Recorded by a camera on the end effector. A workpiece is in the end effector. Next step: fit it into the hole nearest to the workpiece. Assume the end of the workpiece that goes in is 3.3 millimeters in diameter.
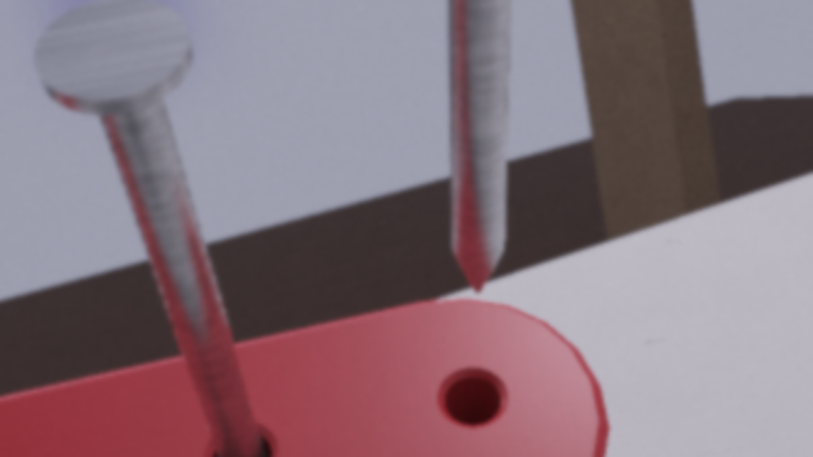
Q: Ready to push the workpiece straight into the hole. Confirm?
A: Yes. It's lined up and straight, so guide it straight in.
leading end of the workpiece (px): [478, 290]
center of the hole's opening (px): [472, 397]
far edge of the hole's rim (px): [472, 372]
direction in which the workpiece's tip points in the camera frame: [0.00, 0.61, 0.79]
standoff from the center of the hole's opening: 13.6 mm
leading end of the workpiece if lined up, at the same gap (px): [471, 290]
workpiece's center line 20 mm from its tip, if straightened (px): [477, 70]
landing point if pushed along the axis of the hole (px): [478, 397]
